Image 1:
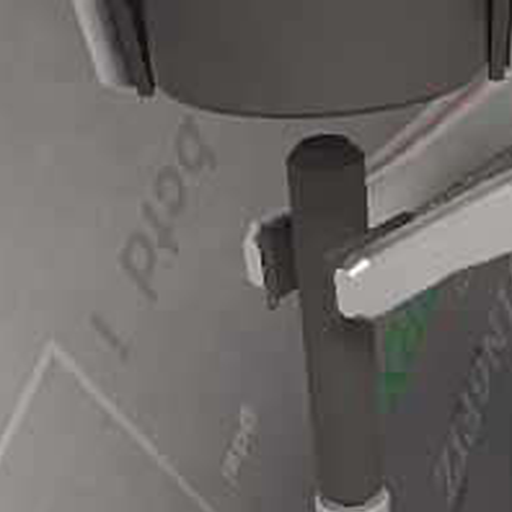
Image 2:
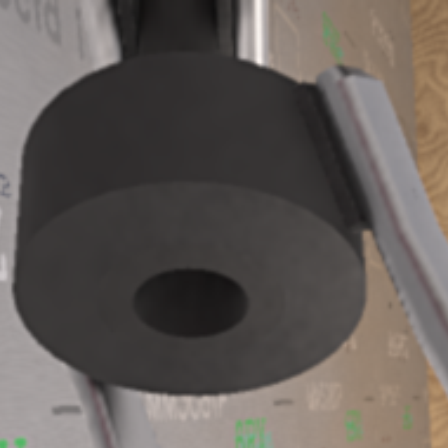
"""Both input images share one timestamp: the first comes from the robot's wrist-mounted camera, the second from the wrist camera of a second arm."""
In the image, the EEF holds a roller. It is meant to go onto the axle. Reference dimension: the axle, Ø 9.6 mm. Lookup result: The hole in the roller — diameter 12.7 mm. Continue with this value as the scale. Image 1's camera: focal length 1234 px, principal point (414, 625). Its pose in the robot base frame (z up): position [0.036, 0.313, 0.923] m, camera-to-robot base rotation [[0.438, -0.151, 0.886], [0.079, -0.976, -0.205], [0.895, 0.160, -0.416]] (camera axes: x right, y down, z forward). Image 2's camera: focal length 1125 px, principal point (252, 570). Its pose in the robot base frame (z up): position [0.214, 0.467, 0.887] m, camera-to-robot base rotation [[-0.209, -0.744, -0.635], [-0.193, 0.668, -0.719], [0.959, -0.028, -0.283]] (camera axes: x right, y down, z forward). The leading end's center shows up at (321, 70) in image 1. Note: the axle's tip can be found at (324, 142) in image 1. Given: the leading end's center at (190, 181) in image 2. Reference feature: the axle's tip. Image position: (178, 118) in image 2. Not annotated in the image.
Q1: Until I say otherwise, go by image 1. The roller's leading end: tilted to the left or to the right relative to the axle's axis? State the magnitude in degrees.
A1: 0.0°
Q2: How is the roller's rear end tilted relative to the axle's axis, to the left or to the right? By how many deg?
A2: 0.0°
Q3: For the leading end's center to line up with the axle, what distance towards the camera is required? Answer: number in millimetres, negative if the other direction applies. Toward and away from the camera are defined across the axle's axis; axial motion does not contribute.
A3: -1.6
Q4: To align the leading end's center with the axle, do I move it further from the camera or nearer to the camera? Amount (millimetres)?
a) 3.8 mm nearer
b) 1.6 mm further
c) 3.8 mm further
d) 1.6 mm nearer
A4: b
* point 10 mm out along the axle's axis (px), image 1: (317, 53)
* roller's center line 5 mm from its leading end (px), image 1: (317, 23)
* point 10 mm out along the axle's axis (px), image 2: (178, 186)
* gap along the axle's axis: 8.5 mm
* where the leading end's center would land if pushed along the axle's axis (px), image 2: (190, 123)
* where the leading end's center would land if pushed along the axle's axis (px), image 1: (327, 146)
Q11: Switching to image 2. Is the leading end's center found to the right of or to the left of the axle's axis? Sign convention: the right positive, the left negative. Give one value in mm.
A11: 1.4
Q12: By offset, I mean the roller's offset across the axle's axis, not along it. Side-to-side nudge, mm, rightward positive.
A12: -1.4 mm
